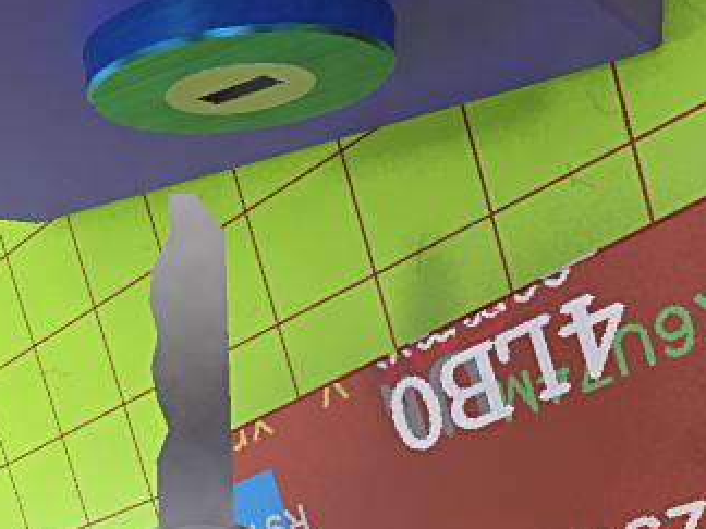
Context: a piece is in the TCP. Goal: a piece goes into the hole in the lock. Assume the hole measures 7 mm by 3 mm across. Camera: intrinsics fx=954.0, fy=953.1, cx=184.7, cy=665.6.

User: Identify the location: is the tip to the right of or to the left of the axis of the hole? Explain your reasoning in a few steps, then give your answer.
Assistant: Tip at (181, 197), hole at (239, 90)
Gap along the axis ≈ 9.0 mm
Pushed straight in, it lands at (172, 72)
Its miss has a component of 66.2 px to the left
Scale that way ≈ 12.39 px/mm
Offset = 66.2 / 12.39 = 5.3 mm
Answer: Left
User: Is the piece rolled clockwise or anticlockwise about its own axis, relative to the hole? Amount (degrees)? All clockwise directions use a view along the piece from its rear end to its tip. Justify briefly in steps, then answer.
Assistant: Across its tip, its midline runs from (169, 197) to (194, 196)
Matched to the hole, that would run from (172, 199) to (191, 194)
So it's rolled about 39° clockwise
Answer: Clockwise, 39°
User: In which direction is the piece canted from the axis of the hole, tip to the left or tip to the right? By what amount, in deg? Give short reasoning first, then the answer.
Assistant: Tip at (181, 197)
20 mm back along its center line: (192, 451)
If it were straight, that would be at (200, 450)
The difference has a component of 7.9 px to the left
At about 11.66 px/mm, that's 7.9 / 11.66 = 0.7 mm
Its rear end leans asin(0.7 / 20) = 2° that way, so its tip points to the right
Answer: Right, 2°
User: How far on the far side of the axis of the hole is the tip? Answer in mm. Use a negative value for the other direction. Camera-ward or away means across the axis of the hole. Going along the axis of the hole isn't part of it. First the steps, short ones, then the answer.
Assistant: Tip at (181, 197), hole at (239, 90)
Gap along the axis ≈ 9.0 mm
Pushed straight in, it lands at (172, 72)
Its miss has a component of 24.9 px nearer to the camera
Scale that way ≈ 4.08 px/mm
Offset = 24.9 / 4.08 = 6.1 mm
Answer: -6.1
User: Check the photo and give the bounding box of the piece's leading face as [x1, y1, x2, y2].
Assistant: [169, 192, 194, 201]
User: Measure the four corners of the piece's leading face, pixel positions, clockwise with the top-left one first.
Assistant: (169, 194), (194, 192), (193, 200), (169, 201)
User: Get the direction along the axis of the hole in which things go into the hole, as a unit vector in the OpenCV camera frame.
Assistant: [-0.08, -0.96, -0.26]
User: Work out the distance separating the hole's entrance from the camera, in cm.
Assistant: 9.4 cm
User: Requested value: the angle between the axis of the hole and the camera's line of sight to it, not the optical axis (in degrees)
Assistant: 74°
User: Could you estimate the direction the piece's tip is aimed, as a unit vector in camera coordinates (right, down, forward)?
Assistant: [-0.05, -0.97, -0.25]
